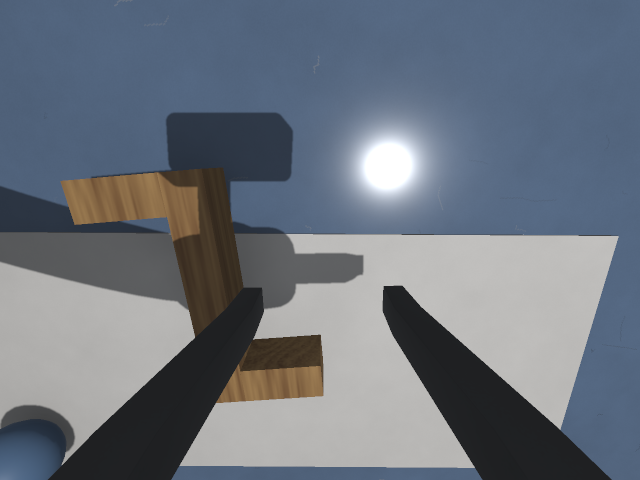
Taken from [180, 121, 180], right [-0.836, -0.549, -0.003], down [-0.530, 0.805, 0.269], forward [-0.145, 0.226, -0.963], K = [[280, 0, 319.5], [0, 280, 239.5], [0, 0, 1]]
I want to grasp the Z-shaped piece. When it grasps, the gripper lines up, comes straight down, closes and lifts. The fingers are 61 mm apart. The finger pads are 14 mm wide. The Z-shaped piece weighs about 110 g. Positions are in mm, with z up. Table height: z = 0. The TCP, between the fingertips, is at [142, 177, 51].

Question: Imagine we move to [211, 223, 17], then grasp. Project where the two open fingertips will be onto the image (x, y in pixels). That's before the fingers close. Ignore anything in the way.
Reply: [141, 274] and [238, 273]

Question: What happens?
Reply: It's held firmly, and lifts cleanly.

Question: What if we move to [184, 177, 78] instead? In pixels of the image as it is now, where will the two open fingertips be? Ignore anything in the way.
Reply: [156, 280] and [311, 278]

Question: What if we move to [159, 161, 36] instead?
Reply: [255, 248] and [368, 247]
